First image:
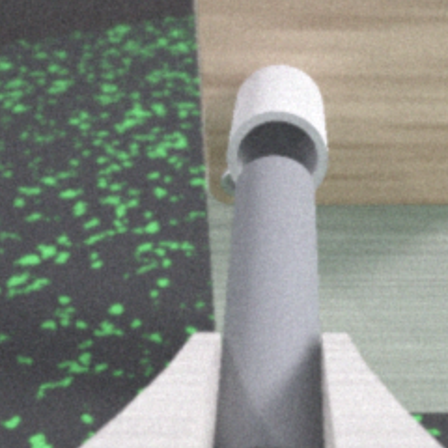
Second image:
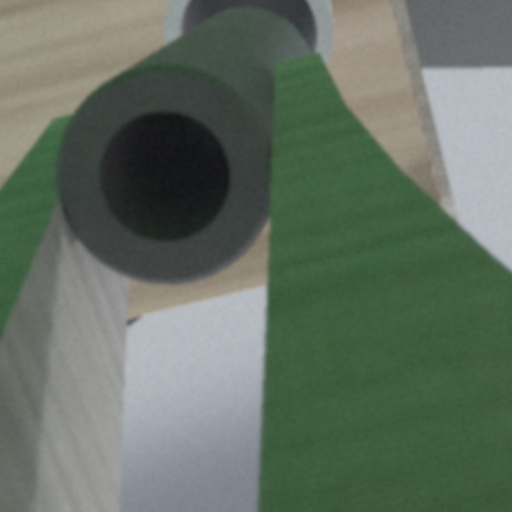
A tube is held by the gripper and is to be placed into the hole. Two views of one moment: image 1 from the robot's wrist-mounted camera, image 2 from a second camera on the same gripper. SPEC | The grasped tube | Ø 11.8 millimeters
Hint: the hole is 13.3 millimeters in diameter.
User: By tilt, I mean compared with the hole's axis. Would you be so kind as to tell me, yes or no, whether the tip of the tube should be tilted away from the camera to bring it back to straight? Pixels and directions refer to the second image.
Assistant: No
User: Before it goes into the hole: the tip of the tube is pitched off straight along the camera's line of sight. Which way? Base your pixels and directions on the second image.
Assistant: Away from the lens
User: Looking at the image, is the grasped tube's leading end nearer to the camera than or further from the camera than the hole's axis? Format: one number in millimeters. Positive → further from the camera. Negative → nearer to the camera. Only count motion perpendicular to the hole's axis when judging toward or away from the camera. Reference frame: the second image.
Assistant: 0
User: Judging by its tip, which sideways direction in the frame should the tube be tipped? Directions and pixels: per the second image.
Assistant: Left
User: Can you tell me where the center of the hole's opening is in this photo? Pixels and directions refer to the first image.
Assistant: (277, 159)
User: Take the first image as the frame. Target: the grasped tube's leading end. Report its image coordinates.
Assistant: (274, 189)
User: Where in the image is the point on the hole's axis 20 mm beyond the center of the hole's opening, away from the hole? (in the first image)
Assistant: (275, 215)
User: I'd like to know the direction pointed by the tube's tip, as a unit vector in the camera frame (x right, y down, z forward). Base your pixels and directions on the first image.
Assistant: [-0.03, -0.69, 0.72]
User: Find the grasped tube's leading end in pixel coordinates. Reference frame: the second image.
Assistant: (247, 73)
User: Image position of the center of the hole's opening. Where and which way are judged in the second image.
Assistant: (248, 35)
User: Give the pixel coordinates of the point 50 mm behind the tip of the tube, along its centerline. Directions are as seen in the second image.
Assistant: (166, 174)
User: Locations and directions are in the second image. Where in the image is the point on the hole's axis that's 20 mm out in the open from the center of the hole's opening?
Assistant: (240, 98)
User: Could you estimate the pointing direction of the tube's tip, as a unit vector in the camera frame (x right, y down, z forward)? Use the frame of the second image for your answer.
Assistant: [0.06, -0.07, 1.00]
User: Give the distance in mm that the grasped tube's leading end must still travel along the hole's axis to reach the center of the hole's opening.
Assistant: 12 mm
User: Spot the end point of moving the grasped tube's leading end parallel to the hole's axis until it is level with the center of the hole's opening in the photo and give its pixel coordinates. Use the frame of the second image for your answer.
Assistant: (251, 37)
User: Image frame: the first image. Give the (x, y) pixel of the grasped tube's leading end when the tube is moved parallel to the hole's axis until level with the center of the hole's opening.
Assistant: (276, 158)
